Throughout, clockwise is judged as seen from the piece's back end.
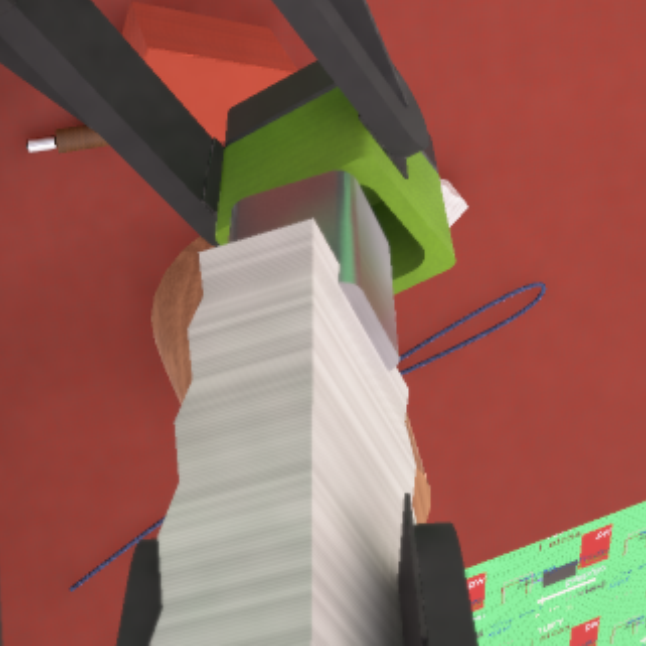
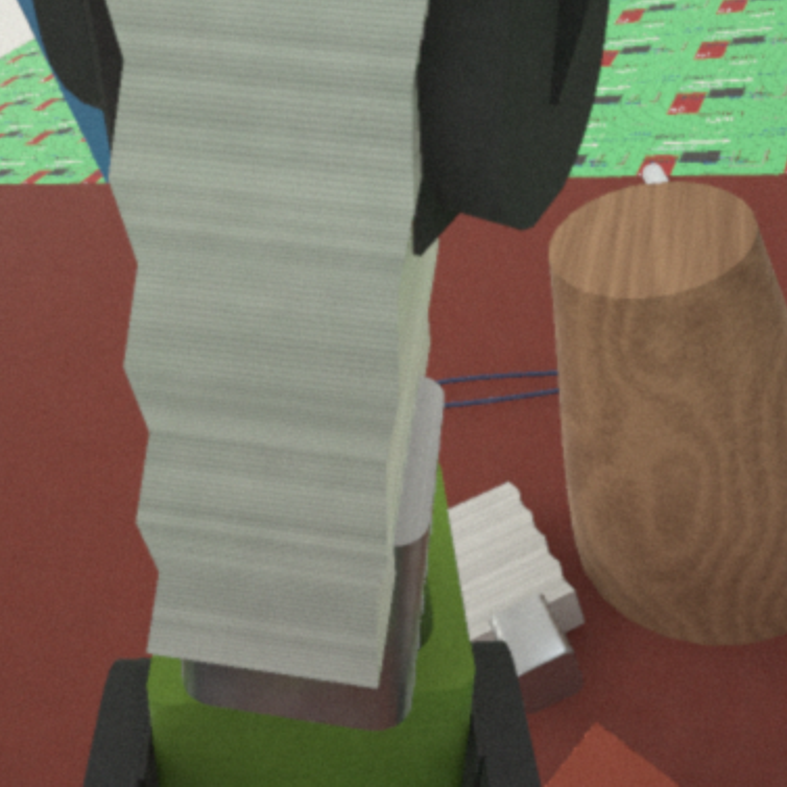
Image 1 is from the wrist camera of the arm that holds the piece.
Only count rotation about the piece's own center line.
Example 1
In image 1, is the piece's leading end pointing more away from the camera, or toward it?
Away
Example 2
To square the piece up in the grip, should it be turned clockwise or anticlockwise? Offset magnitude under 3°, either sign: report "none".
Clockwise
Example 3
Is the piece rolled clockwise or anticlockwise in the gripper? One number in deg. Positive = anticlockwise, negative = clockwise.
22
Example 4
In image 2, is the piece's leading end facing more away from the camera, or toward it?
Away
